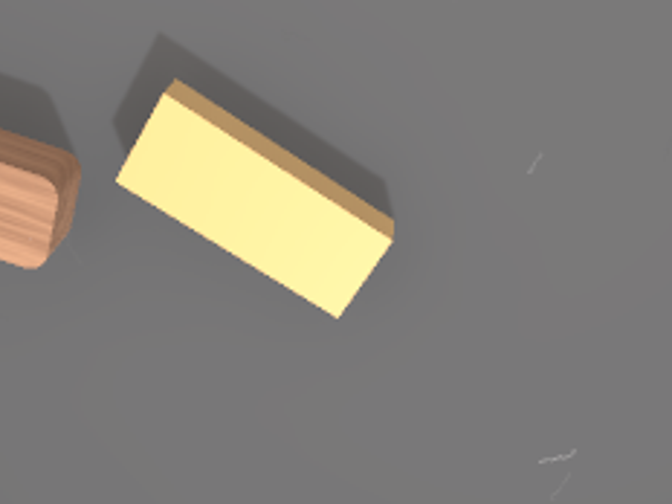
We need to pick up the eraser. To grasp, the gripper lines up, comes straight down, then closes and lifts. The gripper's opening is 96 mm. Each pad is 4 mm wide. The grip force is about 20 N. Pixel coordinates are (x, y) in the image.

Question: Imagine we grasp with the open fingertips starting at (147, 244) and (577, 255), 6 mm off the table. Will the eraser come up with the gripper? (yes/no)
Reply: no
